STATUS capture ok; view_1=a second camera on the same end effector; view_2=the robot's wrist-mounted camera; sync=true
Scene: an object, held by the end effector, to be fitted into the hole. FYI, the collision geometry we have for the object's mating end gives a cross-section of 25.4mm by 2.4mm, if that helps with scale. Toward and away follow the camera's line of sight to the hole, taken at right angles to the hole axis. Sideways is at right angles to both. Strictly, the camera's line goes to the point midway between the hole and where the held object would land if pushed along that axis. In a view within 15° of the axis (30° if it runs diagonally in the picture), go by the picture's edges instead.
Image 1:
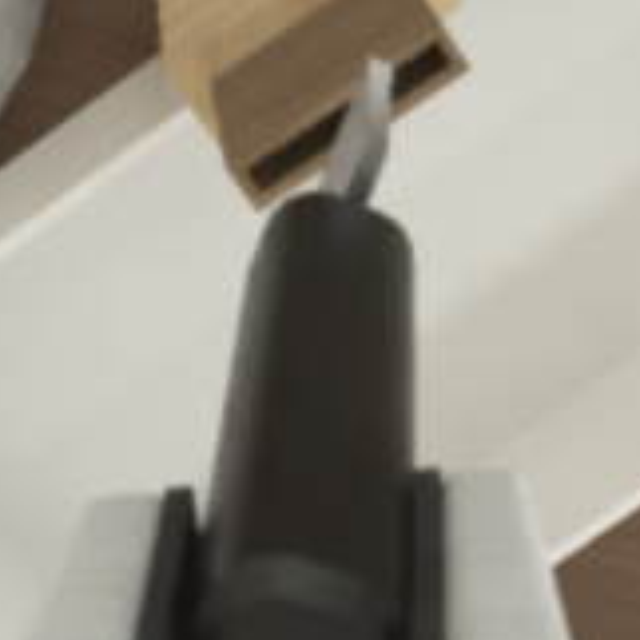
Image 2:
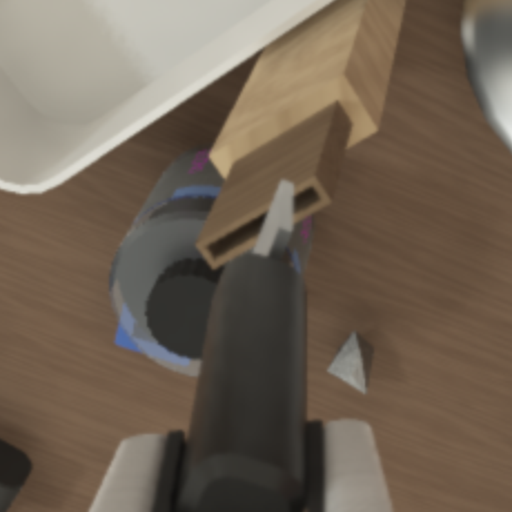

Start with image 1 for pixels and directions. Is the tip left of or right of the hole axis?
left

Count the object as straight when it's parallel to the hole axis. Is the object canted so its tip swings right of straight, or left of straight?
Right

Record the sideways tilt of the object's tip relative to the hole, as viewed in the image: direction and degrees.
Right, 7°

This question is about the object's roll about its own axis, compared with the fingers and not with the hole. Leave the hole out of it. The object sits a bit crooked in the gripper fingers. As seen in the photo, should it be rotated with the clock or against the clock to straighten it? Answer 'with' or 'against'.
against

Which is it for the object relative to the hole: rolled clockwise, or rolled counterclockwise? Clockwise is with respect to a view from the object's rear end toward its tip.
counterclockwise

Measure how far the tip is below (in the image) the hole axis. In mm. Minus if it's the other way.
1.5

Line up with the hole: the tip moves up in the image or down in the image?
up

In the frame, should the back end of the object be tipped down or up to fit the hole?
up

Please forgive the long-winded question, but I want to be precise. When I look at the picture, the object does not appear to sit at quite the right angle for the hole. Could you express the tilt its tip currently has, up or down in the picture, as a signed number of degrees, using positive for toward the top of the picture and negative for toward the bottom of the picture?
+5°

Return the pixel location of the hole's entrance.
(348, 118)

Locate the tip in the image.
(340, 144)

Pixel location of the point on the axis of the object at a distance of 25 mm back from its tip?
(333, 224)

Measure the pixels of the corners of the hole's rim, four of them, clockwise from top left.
(244, 171), (437, 41), (452, 65), (261, 194)

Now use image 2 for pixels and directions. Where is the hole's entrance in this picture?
(262, 223)

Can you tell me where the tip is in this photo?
(265, 228)

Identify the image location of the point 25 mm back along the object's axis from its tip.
(261, 272)

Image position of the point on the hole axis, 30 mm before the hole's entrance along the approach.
(237, 289)

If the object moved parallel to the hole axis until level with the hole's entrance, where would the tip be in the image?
(269, 217)

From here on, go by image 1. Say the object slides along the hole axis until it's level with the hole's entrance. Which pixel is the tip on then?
(336, 132)
